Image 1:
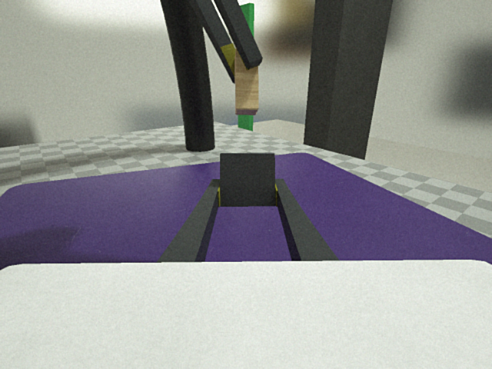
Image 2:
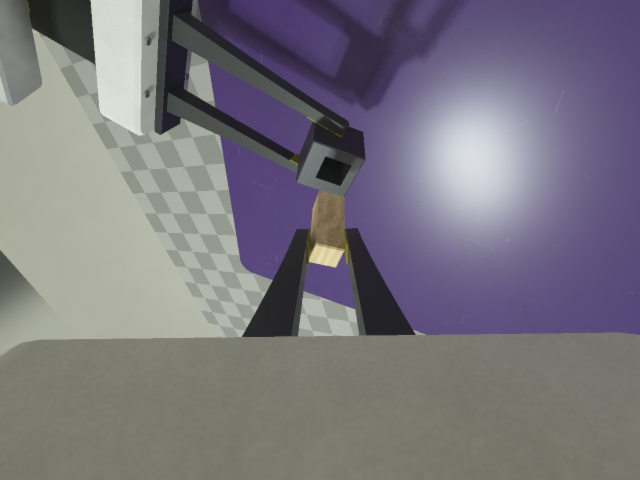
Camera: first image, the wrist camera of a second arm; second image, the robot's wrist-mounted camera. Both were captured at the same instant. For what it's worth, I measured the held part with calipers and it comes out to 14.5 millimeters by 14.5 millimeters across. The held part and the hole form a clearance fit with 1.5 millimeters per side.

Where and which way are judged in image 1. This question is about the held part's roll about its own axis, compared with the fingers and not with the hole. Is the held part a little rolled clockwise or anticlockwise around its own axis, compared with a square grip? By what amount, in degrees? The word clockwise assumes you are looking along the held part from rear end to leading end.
17° clockwise
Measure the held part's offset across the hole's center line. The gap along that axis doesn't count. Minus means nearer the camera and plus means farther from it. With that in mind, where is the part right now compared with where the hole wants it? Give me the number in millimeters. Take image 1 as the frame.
-2.3 mm
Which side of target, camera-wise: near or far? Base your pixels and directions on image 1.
Near.
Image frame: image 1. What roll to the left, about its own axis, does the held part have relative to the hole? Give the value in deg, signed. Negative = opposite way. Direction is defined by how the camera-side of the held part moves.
-5
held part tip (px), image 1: (246, 112)
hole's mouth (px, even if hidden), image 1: (245, 156)
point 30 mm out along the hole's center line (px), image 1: (245, 111)
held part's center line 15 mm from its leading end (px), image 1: (246, 90)
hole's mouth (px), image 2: (333, 171)
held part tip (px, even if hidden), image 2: (328, 201)
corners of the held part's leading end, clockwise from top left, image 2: (320, 190), (342, 196), (335, 212), (314, 207)
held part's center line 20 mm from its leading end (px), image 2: (327, 226)
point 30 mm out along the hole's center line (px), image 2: (332, 203)
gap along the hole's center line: 29.0 mm
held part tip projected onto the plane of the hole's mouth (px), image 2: (329, 171)
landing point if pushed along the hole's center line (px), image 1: (246, 155)
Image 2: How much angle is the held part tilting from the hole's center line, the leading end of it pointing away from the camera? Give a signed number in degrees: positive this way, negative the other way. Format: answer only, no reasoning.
0
